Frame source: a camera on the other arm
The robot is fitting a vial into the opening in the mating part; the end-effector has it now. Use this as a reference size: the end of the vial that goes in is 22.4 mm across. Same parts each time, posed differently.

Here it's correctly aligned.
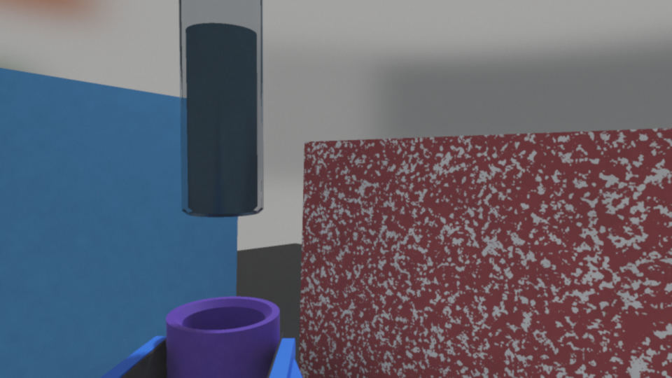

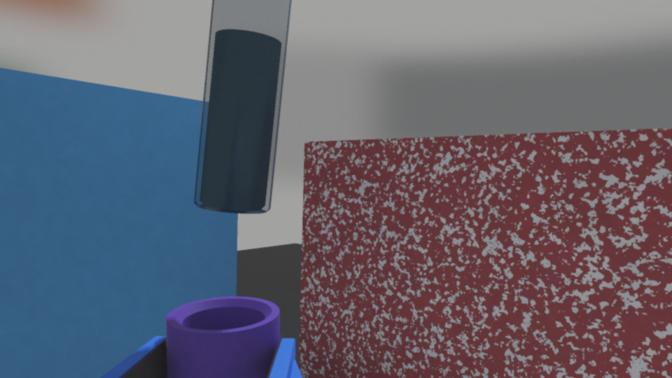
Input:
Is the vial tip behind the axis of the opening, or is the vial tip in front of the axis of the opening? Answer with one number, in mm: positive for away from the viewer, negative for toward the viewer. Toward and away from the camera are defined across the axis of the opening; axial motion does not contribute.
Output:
6.3
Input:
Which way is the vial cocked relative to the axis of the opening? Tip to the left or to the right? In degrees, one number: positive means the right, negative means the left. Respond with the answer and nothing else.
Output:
-6
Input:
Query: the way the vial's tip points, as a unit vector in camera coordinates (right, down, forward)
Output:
[-0.11, 0.99, 0.06]

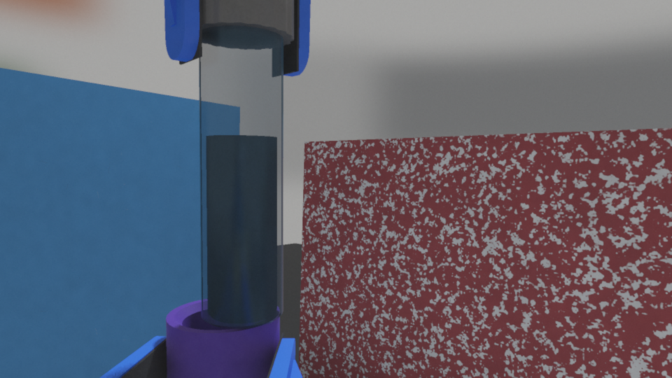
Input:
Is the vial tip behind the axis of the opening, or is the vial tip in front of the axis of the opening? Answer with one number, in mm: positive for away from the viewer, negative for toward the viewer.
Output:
-4.2
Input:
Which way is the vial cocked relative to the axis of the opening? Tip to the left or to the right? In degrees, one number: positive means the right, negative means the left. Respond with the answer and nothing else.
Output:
0
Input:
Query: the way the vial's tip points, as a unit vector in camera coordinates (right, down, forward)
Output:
[-0.01, 1.00, 0.06]

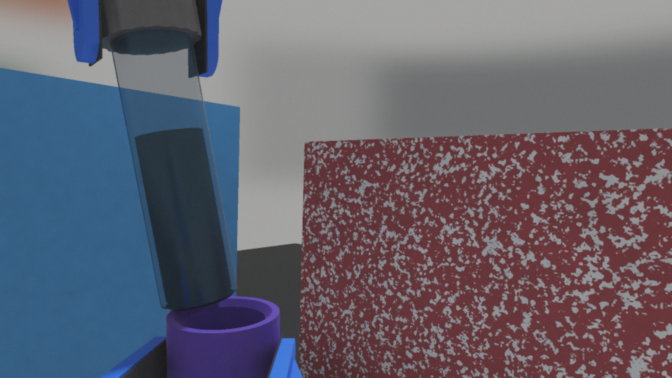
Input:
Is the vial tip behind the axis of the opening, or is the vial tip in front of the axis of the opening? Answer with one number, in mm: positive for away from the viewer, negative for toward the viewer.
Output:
7.9
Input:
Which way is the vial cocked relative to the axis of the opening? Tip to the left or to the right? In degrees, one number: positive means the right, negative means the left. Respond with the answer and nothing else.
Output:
9
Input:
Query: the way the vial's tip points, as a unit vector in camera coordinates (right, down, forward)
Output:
[0.16, 0.98, 0.06]

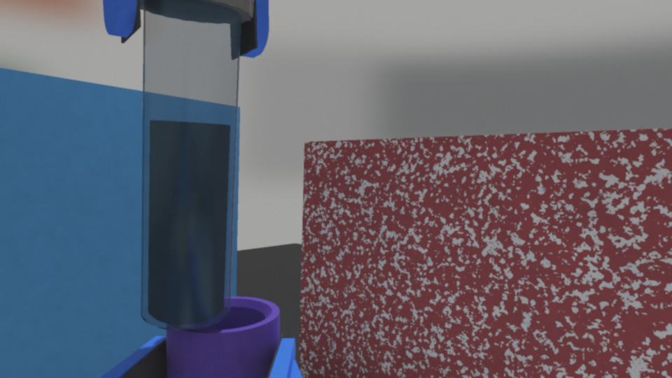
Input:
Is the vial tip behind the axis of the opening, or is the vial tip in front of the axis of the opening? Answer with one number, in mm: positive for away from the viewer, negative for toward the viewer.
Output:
-8.1
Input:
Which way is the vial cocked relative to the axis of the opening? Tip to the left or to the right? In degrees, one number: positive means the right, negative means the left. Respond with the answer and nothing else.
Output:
-2
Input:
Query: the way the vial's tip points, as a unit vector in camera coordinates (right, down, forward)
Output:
[-0.07, 0.99, 0.14]

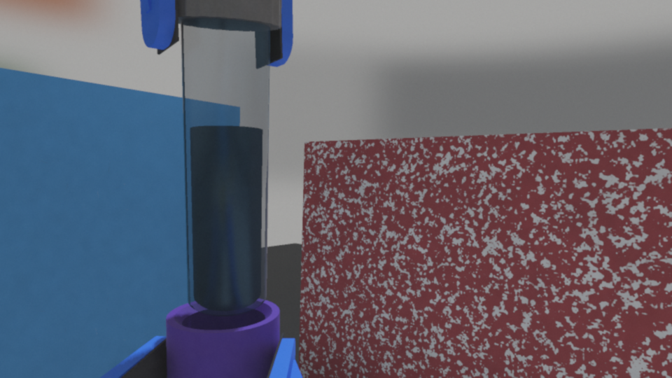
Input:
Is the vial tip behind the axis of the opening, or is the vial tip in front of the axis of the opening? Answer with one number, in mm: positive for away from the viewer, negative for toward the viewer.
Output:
2.8
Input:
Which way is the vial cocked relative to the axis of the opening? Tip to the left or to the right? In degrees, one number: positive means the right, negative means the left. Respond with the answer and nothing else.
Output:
0
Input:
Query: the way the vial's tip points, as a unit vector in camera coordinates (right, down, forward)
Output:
[-0.04, 0.98, 0.21]

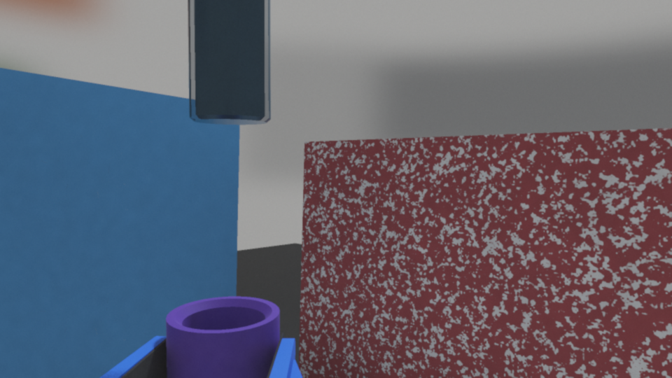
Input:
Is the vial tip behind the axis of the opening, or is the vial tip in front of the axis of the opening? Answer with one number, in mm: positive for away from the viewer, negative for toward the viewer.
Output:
1.2
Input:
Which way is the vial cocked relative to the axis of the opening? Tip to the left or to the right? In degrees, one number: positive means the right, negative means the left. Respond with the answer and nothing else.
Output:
0
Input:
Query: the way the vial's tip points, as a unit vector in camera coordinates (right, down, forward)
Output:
[-0.01, 1.00, 0.06]

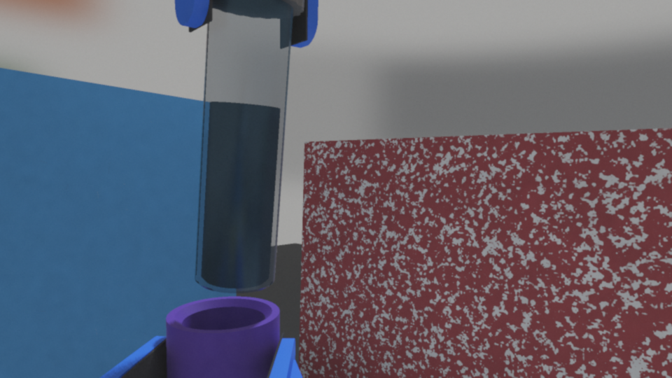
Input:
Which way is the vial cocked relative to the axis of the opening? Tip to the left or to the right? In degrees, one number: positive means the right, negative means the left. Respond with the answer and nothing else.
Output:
-4
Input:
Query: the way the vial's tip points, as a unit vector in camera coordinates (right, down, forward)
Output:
[-0.08, 0.99, 0.11]
